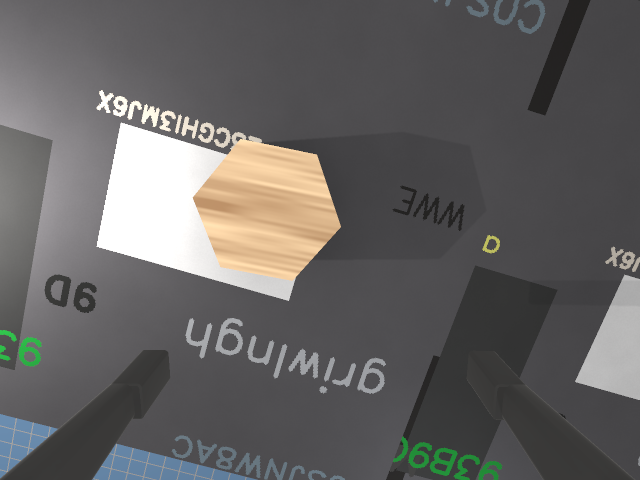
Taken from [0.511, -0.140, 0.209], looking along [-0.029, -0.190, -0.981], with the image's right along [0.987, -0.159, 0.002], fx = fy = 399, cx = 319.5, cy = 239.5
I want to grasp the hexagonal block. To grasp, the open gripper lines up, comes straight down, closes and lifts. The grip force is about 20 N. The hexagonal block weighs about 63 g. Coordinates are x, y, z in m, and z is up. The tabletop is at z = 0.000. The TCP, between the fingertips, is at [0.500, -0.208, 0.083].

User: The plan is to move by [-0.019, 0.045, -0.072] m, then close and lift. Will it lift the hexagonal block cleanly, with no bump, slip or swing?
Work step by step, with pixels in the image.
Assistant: Open fingertips: [164, 216] and [368, 217]
Their height above the table: 0.011 m
Way in: clear.
The fingers overlap it by 0.028 m from their tips.
Width at the pads: 0.060 m
Once gripped, the pads press on it about 10° from head-on.
Weight: about 63 g
Center of mass: [272, 207], 0.006 m horizontally from the middle of where it's gripped
The pads can hold that.
Answer: Yes

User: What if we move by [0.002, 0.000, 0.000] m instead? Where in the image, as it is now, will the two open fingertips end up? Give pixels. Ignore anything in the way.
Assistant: [175, 363] and [473, 364]

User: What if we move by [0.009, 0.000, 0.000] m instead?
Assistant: [196, 360] and [494, 361]

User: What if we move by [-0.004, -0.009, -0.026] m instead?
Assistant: [189, 353] and [436, 353]

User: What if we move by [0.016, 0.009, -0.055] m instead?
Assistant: [241, 284] and [456, 285]

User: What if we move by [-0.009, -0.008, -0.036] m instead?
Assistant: [183, 342] and [417, 343]

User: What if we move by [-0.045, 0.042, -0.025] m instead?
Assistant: [55, 251] and [318, 252]

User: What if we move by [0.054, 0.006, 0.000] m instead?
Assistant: [321, 323] and [624, 324]
